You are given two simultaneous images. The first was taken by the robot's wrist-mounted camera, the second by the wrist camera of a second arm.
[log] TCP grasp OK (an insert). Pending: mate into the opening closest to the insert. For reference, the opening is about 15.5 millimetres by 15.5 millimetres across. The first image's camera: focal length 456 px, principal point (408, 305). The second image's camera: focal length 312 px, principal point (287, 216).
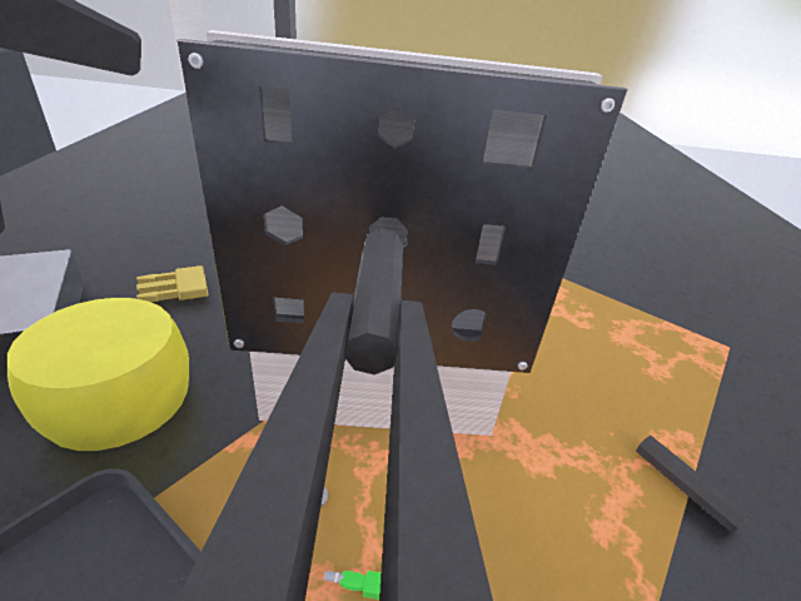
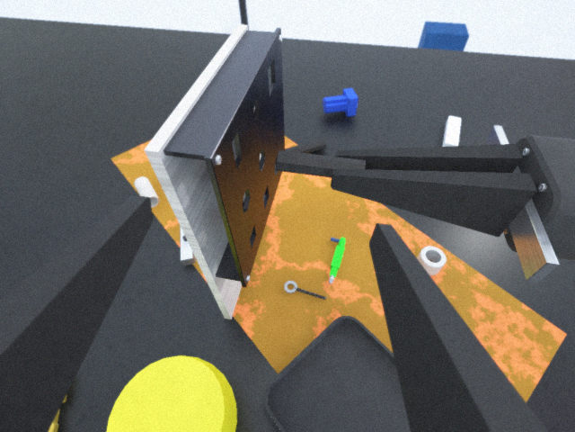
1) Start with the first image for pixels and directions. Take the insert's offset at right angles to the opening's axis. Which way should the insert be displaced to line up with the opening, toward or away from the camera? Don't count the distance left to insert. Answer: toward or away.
away
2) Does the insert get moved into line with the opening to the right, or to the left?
right
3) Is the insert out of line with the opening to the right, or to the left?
left
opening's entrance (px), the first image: (387, 235)
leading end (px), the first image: (383, 246)
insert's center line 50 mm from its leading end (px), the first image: (373, 326)
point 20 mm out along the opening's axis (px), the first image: (385, 260)
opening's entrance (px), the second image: (262, 159)
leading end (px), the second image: (278, 160)
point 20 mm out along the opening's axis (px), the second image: (288, 162)
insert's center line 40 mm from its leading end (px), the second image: (332, 167)
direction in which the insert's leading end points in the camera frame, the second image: [-0.98, -0.15, 0.14]
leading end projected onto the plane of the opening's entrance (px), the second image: (261, 158)
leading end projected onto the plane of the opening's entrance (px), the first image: (384, 230)
